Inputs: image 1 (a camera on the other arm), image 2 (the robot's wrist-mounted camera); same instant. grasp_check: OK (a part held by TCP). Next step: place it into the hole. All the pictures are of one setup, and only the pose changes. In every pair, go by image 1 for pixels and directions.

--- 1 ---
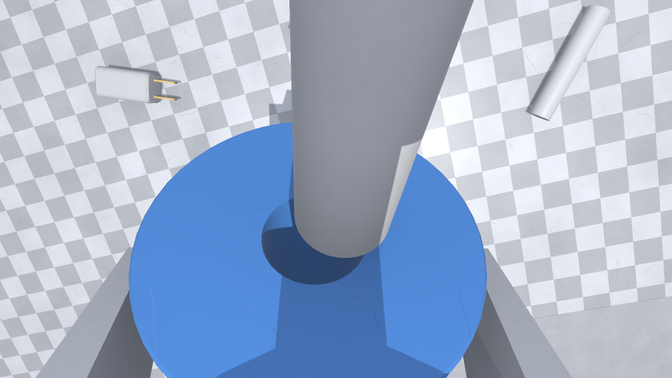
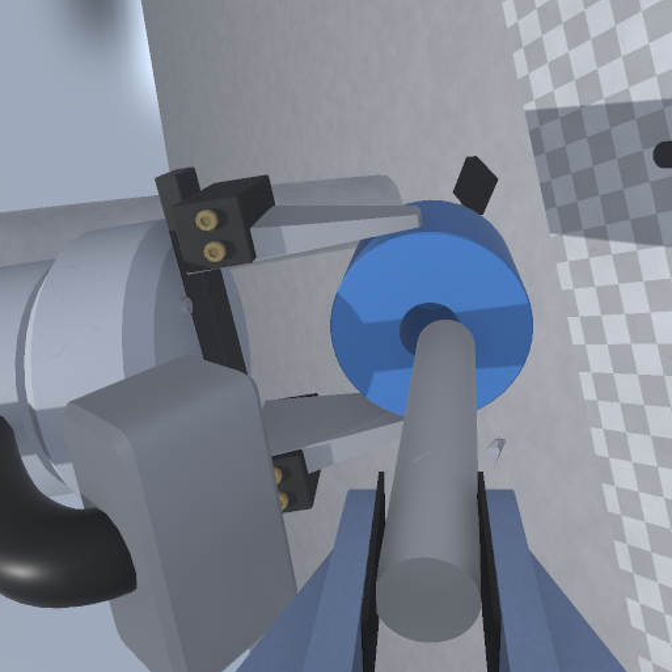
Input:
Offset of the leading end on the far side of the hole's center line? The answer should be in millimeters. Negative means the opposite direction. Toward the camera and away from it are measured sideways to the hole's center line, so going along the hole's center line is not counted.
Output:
4

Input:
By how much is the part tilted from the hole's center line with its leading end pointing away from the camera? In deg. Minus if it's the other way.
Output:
3
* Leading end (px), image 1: (342, 214)

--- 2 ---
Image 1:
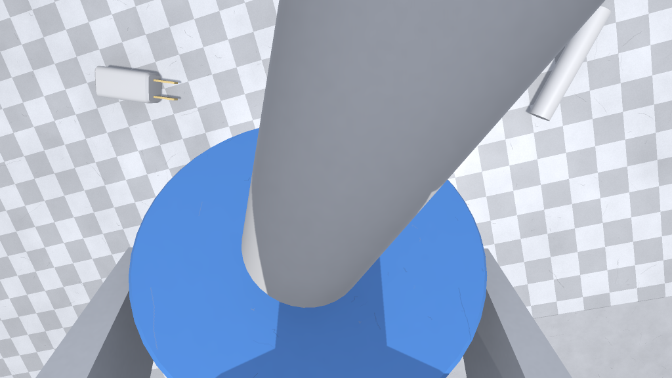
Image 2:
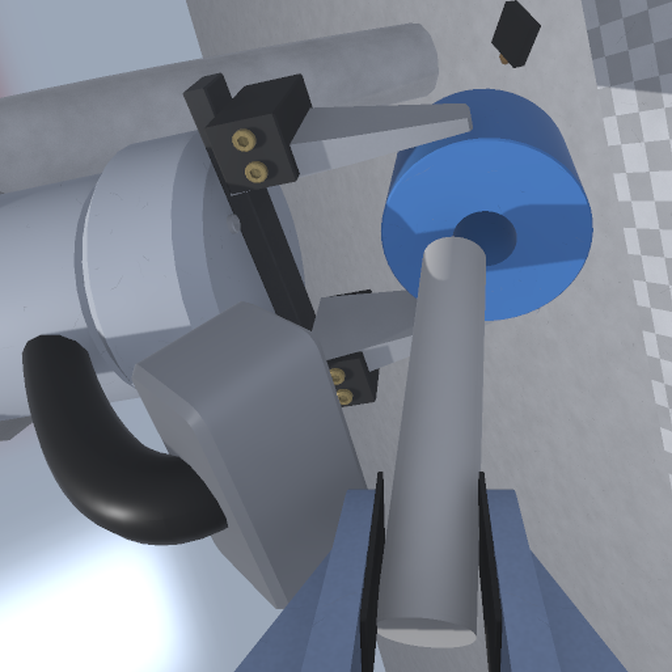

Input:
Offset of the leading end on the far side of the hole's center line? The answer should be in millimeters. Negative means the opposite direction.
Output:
-8

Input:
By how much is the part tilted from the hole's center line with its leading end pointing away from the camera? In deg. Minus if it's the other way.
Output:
5
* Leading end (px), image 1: (305, 245)

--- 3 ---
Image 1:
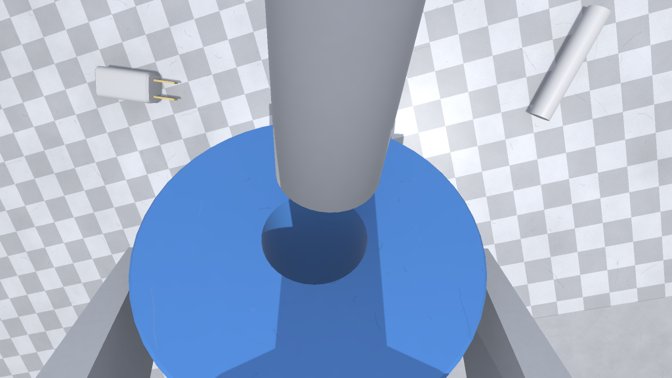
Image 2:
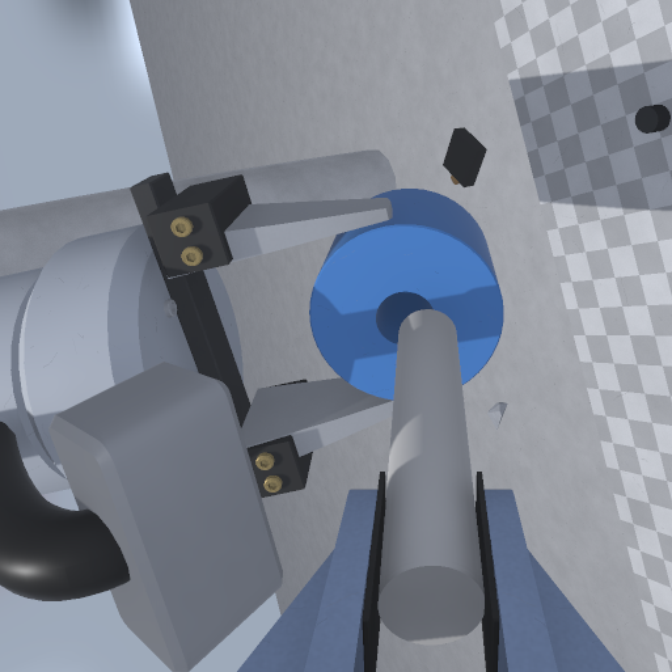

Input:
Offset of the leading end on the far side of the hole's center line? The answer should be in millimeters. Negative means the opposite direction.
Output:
6

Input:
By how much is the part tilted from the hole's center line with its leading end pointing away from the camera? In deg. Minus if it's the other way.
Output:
0
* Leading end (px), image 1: (328, 170)

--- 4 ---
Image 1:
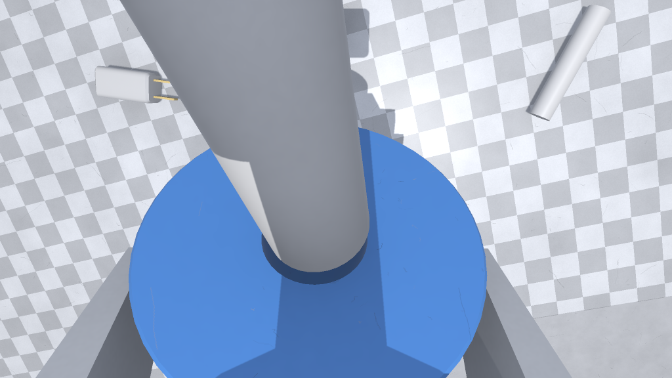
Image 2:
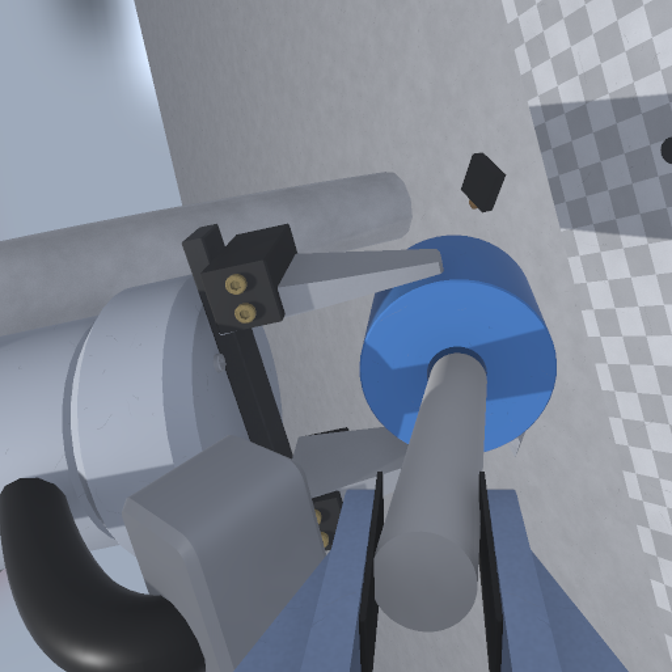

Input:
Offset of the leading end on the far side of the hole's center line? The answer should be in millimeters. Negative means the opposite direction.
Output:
0

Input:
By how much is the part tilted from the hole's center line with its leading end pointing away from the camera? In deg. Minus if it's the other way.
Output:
4
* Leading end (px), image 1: (318, 223)

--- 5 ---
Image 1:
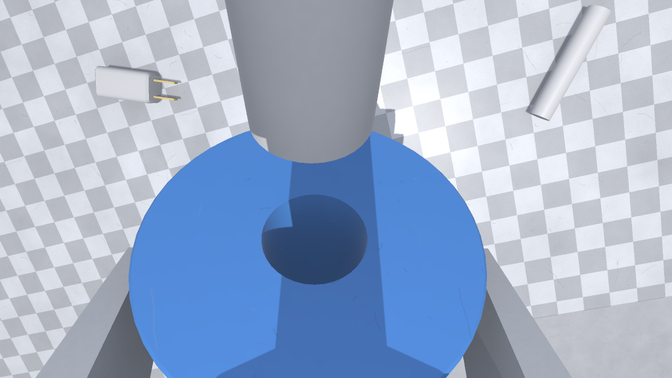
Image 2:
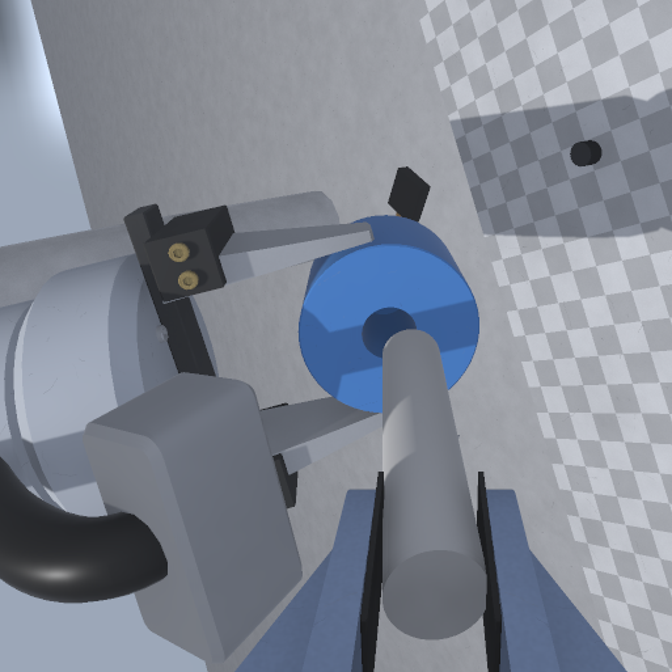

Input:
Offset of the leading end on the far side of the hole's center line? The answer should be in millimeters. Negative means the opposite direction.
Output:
5

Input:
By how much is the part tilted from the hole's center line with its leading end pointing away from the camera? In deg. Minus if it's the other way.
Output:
3
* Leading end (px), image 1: (311, 116)

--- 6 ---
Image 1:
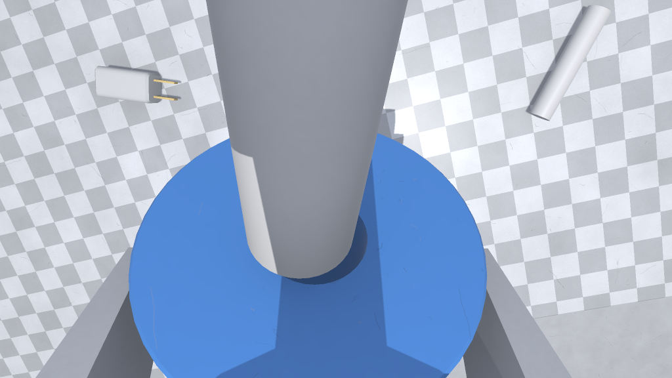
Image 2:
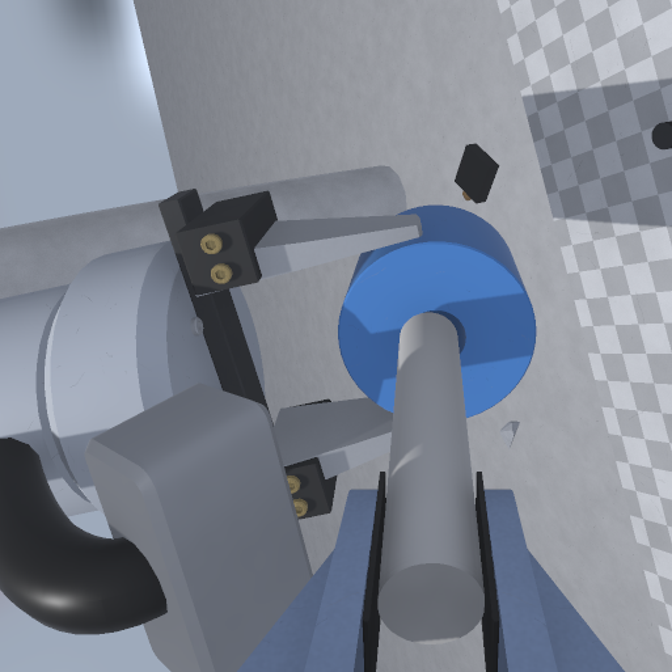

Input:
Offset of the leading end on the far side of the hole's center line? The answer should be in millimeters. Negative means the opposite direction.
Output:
-1

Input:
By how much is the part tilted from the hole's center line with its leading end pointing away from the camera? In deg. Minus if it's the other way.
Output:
0
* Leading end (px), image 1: (300, 229)
